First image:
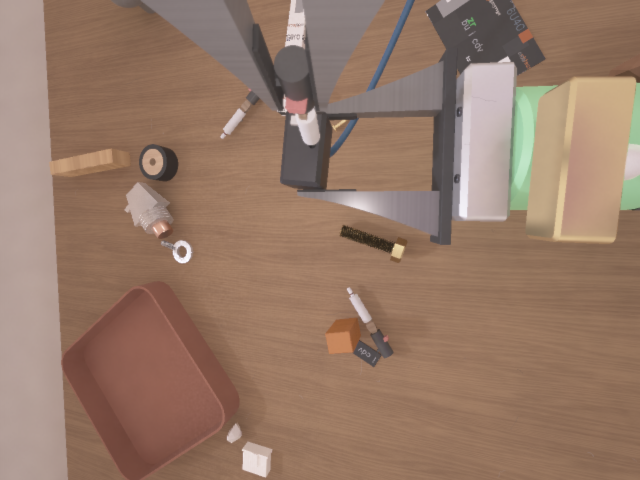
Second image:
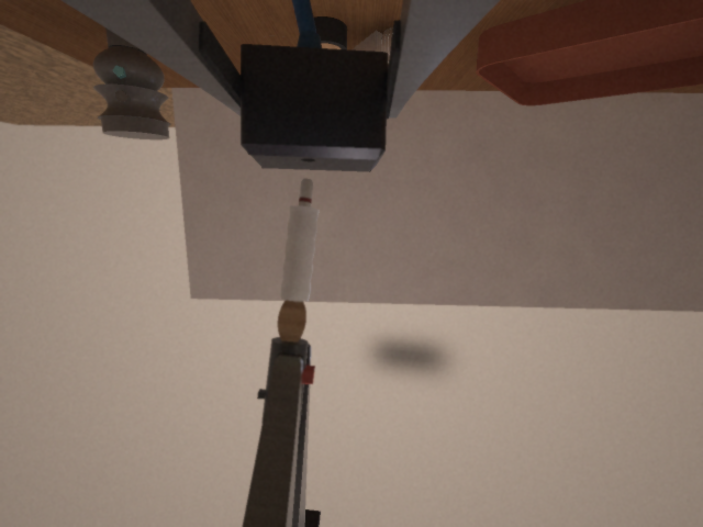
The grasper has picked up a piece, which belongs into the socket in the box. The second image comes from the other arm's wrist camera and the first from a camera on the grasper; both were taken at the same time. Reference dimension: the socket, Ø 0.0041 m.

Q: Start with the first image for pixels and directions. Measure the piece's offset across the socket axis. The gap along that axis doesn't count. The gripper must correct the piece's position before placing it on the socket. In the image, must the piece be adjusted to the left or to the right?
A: To the left

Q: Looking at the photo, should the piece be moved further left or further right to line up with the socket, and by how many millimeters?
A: Further left, 1 mm

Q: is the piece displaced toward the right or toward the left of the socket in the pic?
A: toward the right

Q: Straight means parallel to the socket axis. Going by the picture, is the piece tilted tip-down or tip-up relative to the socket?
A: tip-down

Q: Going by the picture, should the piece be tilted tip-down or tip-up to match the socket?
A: tip-up

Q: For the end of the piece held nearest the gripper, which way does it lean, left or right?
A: right
